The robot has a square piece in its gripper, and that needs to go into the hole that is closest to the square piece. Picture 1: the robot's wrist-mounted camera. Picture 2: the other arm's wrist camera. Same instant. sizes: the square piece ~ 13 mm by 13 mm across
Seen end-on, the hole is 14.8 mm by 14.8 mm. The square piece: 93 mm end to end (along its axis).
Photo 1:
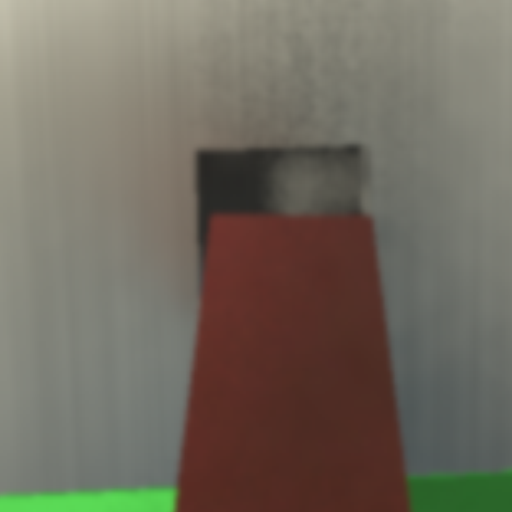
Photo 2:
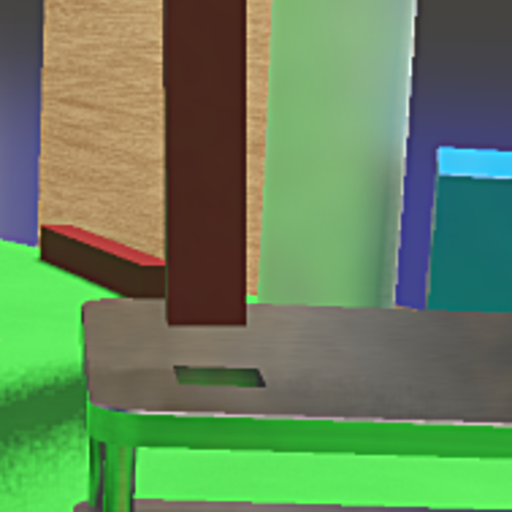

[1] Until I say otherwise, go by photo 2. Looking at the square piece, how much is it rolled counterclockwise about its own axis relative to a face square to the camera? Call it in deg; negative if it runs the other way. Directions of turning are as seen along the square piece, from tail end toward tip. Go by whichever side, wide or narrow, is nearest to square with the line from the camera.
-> 4
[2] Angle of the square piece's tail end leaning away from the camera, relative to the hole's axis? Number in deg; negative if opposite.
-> 5
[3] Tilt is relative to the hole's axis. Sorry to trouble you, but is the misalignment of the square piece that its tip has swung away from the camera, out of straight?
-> No
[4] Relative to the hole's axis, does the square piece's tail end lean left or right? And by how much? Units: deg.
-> 3° left
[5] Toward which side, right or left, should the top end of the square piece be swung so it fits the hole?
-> right
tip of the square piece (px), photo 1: (292, 292)
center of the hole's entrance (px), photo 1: (284, 234)
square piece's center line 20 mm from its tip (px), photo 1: (292, 369)
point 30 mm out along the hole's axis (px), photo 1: (322, 320)
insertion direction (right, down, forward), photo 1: [-0.10, -0.35, 0.93]
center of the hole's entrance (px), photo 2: (219, 376)
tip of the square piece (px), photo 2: (205, 322)
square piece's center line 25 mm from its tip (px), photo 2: (204, 172)
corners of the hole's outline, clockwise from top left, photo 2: (173, 365), (258, 368), (267, 387), (178, 384)
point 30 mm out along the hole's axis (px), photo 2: (229, 200)
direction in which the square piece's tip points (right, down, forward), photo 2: [0.01, 0.99, 0.17]
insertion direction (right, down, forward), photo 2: [-0.05, 0.96, 0.26]
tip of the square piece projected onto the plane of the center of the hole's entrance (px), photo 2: (202, 375)
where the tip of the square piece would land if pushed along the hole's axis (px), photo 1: (281, 267)
